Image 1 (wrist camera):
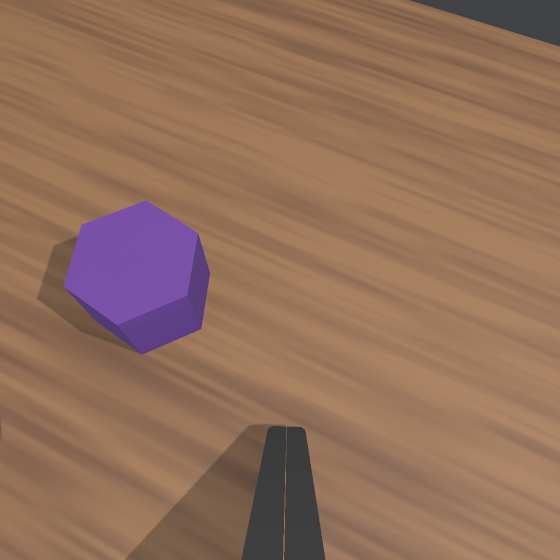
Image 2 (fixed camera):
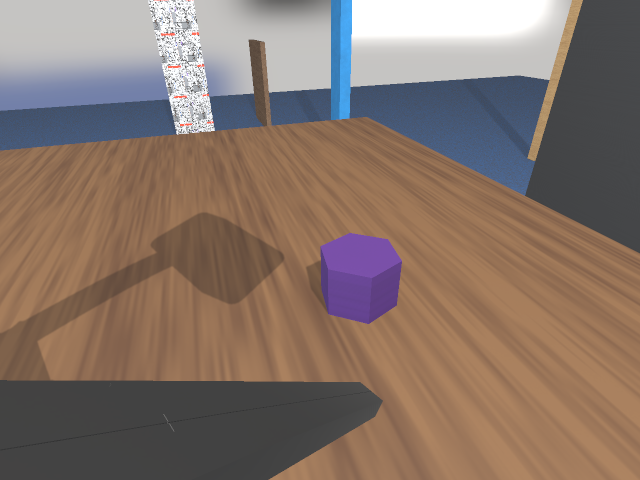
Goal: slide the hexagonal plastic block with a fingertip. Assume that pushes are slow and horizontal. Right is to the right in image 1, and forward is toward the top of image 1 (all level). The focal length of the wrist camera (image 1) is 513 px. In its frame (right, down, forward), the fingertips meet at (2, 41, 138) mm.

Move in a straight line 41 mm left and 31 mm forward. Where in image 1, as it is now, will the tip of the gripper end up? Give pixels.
(147, 323)

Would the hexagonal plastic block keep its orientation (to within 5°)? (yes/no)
no
